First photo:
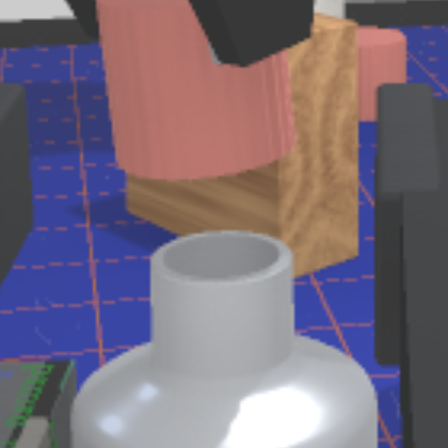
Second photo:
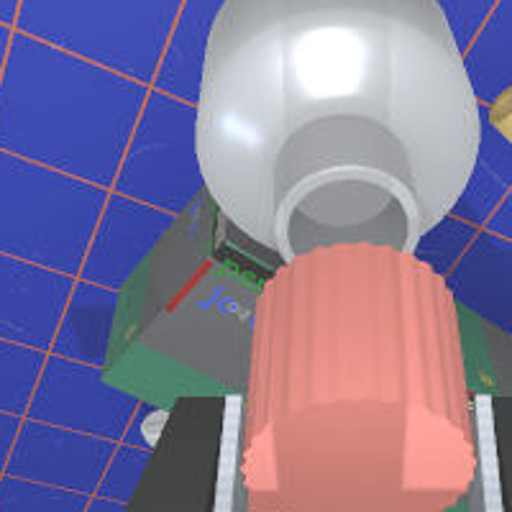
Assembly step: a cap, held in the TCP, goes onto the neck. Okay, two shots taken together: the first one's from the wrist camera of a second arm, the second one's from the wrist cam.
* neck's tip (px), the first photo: (221, 255)
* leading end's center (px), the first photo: (206, 150)
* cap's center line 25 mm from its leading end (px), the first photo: (191, 15)
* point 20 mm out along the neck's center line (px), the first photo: (218, 151)
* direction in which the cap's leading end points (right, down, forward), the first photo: [0.08, 0.97, 0.21]
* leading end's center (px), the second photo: (355, 319)
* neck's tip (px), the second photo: (348, 232)
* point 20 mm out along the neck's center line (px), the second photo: (356, 304)
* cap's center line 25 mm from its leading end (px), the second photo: (358, 444)
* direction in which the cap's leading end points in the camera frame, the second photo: [-0.02, -0.74, 0.68]
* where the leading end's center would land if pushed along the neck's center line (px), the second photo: (347, 243)
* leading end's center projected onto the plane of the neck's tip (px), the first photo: (209, 258)

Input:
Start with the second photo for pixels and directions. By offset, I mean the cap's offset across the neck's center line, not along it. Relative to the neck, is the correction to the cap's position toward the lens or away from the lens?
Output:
Toward the lens

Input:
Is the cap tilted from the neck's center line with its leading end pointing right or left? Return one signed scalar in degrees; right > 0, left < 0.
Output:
+3

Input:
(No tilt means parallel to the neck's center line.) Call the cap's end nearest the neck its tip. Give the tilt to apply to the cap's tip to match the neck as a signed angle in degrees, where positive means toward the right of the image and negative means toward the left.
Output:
-3°

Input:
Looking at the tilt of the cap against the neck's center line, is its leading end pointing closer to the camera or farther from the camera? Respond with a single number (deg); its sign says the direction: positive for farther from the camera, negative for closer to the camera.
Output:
-3

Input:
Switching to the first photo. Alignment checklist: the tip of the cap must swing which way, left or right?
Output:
left

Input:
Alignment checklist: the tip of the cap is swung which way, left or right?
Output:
right
